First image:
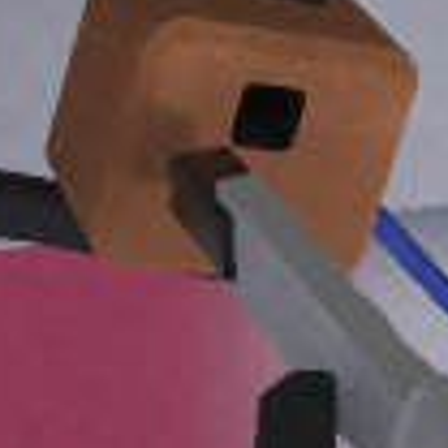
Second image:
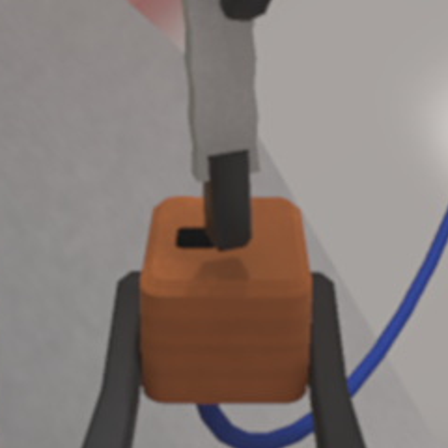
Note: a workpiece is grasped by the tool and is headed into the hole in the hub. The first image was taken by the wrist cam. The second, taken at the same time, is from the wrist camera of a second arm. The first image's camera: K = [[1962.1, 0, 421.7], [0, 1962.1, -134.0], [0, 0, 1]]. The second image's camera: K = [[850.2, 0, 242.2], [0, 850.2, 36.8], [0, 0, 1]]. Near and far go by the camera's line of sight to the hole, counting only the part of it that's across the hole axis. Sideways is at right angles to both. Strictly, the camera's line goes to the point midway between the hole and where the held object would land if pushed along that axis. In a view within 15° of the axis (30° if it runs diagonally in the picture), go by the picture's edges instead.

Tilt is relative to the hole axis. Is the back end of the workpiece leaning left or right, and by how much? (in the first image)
Right, 3°
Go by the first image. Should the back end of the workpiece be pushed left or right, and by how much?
Left, 3°
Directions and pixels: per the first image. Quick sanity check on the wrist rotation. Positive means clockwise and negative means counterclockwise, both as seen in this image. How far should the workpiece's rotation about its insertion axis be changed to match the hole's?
17°
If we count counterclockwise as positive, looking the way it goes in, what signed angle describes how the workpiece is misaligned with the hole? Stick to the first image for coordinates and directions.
17°
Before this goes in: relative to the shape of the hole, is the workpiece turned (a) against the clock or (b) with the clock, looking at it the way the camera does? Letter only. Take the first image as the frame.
a
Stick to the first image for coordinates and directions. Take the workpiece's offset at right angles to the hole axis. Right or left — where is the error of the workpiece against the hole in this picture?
Left
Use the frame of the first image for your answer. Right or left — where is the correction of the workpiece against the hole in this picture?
Right
